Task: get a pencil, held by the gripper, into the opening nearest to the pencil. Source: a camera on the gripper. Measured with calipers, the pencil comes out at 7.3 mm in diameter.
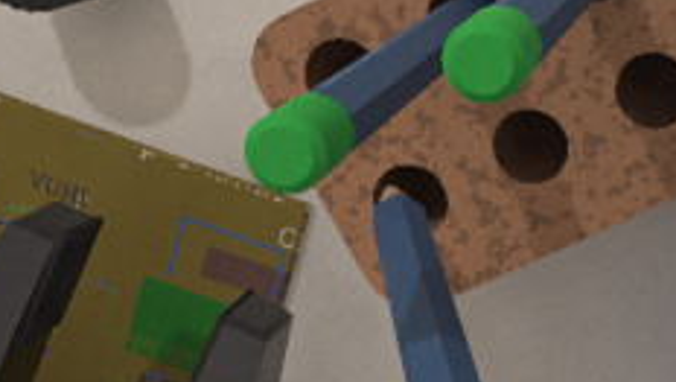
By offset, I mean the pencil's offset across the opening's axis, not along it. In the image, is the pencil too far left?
Yes
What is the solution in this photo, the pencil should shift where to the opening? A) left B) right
B
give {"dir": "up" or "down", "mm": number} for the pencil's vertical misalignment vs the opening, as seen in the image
{"dir": "up", "mm": 4}
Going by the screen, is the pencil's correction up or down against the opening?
The correction is down on the screen.
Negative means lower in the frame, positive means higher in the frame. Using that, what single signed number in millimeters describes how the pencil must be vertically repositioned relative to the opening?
-4 mm
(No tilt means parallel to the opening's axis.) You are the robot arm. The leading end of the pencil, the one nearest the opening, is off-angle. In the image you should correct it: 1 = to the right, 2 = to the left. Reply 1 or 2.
1
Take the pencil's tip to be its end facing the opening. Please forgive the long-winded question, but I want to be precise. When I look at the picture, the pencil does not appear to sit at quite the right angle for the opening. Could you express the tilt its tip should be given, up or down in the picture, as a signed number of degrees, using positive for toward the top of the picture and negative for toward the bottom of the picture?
-3°
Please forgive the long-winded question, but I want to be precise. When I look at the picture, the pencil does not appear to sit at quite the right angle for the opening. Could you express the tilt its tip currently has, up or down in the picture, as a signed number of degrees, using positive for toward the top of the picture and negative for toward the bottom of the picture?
+3°
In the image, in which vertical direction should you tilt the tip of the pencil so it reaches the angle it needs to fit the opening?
Down
